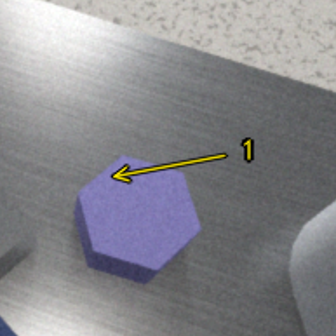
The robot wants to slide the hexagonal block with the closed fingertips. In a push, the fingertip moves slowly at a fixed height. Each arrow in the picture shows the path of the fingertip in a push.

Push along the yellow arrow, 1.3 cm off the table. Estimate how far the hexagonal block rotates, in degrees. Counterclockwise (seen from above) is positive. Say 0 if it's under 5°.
34
